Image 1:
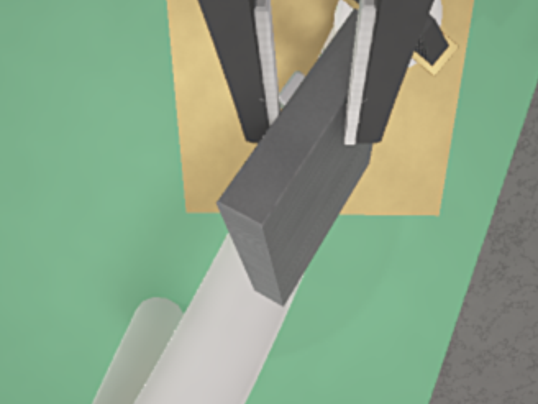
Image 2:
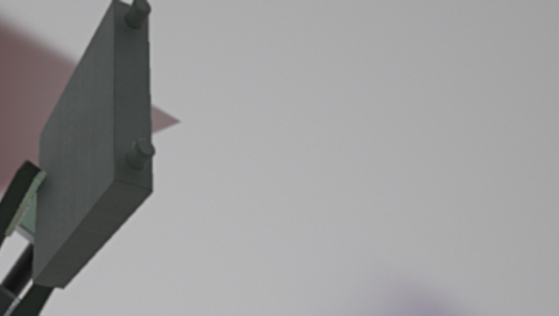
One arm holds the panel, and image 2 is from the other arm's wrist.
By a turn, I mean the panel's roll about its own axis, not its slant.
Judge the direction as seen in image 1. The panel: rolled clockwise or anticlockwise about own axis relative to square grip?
clockwise
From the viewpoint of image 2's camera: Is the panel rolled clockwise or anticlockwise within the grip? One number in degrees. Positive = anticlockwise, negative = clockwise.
29
